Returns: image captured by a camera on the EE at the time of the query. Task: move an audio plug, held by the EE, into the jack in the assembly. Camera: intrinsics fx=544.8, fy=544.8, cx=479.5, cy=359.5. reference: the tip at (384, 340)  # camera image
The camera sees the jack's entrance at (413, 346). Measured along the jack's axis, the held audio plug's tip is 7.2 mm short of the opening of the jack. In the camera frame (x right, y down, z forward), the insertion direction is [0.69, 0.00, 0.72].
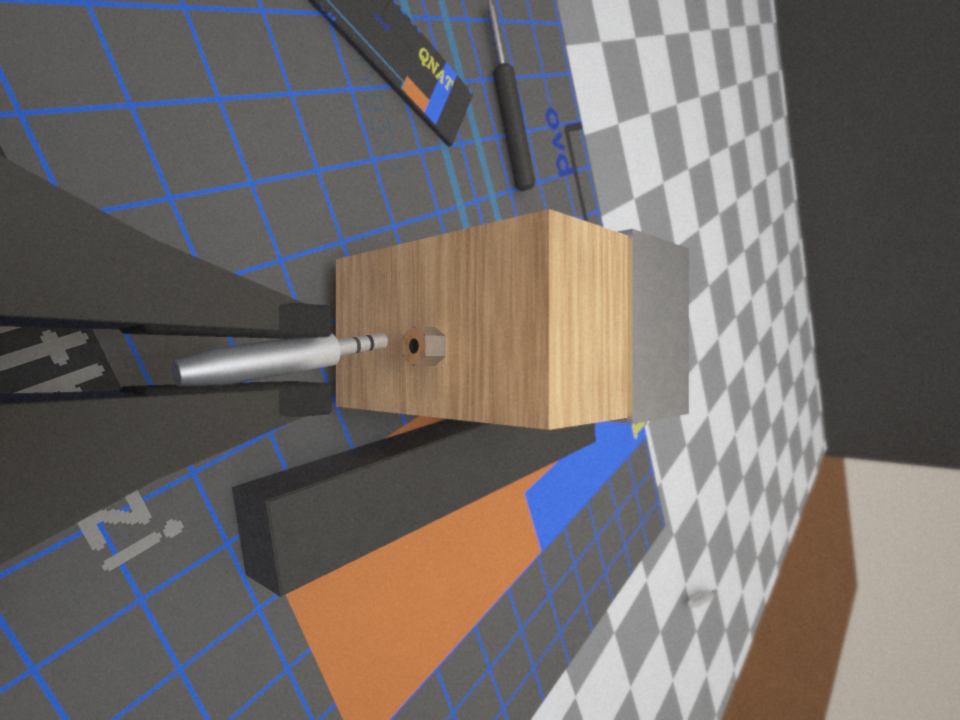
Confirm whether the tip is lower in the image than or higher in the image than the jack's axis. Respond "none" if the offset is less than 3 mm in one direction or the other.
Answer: none

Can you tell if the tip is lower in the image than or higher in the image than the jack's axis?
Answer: higher

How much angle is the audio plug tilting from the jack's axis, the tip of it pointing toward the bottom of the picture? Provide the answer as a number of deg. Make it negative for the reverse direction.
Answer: -8.9

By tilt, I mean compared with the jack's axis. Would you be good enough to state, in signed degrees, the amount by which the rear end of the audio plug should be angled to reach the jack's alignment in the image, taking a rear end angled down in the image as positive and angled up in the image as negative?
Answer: -8.9°

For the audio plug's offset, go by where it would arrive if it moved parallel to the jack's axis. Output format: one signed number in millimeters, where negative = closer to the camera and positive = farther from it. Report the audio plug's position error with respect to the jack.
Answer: 1.7

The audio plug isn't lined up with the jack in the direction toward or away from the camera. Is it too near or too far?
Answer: Too far

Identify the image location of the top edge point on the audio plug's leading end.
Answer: (384, 334)

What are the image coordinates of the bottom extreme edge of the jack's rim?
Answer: (413, 353)

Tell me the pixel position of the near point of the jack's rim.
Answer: (419, 346)

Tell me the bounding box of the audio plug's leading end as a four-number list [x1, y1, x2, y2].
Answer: [381, 335, 388, 345]

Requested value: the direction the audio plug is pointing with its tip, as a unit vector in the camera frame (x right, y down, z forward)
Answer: [0.68, -0.16, 0.72]

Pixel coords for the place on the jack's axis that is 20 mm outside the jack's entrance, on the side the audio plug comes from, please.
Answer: (339, 344)

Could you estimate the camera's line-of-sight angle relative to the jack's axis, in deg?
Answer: 50.7

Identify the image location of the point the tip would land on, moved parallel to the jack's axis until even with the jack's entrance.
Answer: (409, 341)
